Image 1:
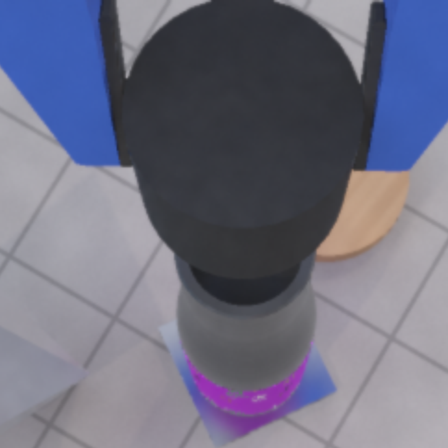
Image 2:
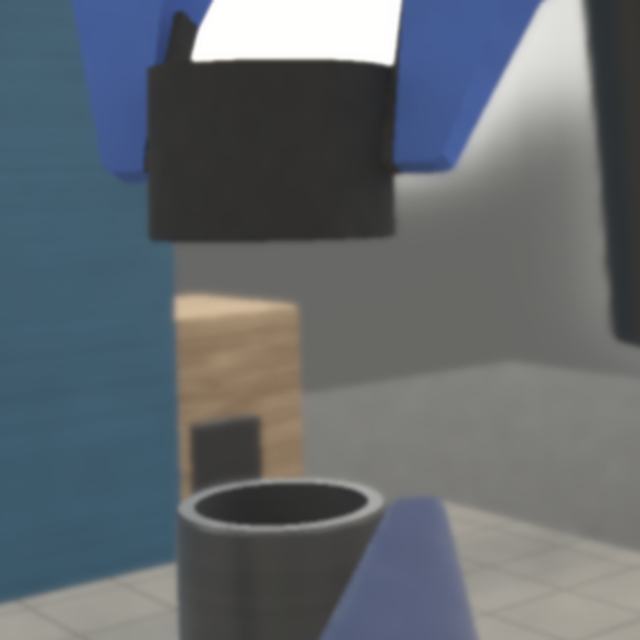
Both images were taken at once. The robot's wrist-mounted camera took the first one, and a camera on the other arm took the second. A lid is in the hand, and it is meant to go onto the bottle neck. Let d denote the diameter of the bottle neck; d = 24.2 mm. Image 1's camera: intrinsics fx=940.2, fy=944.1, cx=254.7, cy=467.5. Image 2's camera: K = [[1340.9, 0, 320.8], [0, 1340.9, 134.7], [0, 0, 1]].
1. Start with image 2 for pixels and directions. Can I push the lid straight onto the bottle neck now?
Yes. It's lined up and straight, so guide it straight on.
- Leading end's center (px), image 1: (243, 179)
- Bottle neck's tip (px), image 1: (244, 247)
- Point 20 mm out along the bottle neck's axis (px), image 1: (243, 205)
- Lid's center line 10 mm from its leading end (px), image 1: (243, 146)
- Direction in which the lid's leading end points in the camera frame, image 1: [-0.01, 0.11, 0.99]
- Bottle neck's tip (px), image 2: (281, 502)
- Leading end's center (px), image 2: (272, 237)
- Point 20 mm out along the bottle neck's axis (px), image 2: (275, 325)
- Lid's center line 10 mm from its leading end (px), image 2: (271, 150)
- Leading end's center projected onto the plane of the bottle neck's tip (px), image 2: (281, 502)
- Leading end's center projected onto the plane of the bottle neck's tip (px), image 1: (244, 248)
